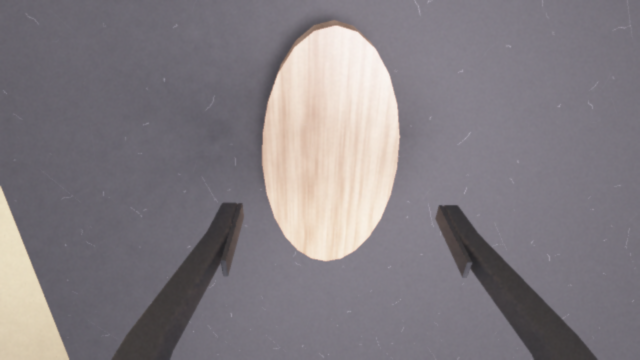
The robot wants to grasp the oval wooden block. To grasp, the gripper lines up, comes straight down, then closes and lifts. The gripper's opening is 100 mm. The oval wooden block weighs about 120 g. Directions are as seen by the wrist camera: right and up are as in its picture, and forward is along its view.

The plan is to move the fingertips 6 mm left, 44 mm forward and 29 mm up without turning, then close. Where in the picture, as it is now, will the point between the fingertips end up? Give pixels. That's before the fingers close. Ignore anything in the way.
(327, 160)

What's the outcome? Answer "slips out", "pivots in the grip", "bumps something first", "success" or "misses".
success

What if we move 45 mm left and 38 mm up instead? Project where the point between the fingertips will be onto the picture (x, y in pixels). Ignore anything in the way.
(253, 137)

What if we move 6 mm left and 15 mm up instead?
(329, 181)

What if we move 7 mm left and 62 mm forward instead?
(325, 203)

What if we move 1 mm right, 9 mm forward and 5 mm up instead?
(340, 200)
